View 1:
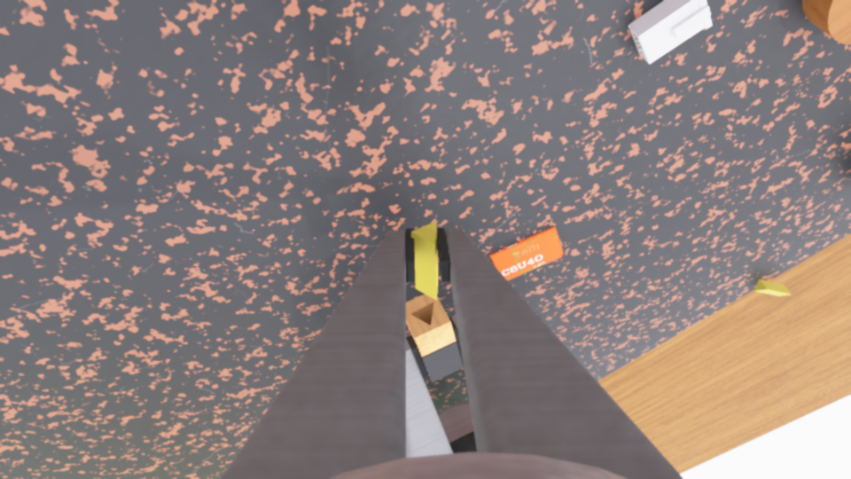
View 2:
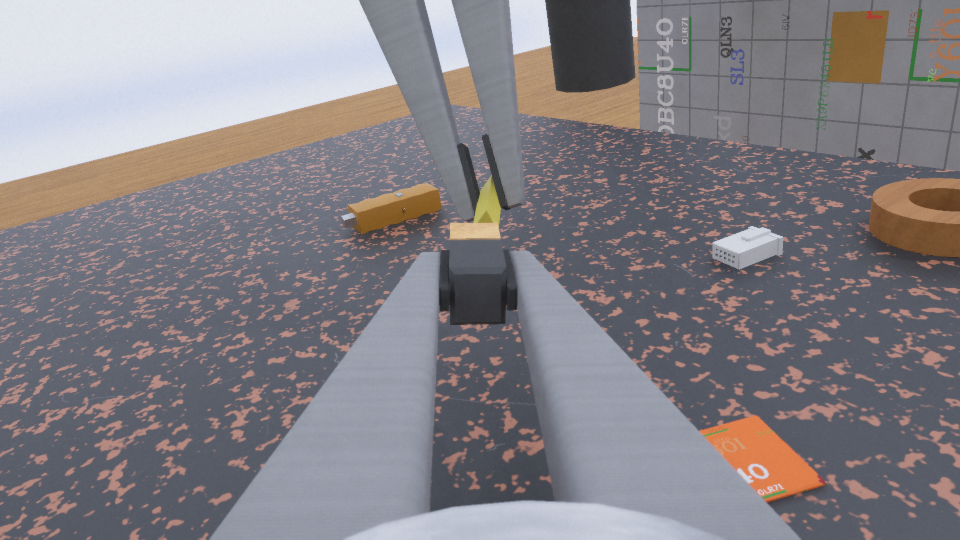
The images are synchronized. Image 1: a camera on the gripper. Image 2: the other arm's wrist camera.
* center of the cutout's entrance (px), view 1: x=424, y=313
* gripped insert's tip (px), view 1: x=430, y=289
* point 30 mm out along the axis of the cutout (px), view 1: x=406, y=258
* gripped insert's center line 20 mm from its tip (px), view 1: x=428, y=253
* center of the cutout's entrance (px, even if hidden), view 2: x=473, y=247
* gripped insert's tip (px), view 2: x=485, y=224
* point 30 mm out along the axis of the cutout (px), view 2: x=471, y=216
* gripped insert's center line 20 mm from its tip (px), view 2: x=489, y=198
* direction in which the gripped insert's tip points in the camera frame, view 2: [-0.08, 0.47, -0.88]
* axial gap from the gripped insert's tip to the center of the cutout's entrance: 14.2 mm
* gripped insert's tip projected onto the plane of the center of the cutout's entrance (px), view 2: x=487, y=239
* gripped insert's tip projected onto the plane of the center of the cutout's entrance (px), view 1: x=437, y=313
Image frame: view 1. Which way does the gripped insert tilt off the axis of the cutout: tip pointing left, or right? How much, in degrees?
7 degrees left
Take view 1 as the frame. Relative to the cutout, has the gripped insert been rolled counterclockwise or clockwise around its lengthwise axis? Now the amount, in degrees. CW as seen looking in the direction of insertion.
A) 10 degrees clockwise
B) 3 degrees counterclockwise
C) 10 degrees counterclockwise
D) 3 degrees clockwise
B
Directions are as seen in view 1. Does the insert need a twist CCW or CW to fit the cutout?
It needs a 3° twist CW.
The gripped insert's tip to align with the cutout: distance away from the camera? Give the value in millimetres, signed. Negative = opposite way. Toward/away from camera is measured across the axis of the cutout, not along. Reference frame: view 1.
1.7
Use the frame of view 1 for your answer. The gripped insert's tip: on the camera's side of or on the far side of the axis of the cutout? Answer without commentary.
camera's side
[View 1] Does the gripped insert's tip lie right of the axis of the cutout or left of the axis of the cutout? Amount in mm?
4.1 mm right
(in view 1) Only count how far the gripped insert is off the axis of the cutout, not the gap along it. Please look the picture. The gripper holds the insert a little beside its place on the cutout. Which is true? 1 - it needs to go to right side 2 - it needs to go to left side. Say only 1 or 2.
2
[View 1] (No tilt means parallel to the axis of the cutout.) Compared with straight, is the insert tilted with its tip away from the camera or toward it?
It's tilted with its tip away from the camera.
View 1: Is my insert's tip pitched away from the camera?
Yes.
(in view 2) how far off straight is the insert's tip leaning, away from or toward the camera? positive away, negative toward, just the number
+6°
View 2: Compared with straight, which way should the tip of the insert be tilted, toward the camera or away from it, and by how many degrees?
Toward the camera, 6°
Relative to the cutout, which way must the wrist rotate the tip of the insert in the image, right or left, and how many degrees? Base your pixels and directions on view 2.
Right, 7 degrees
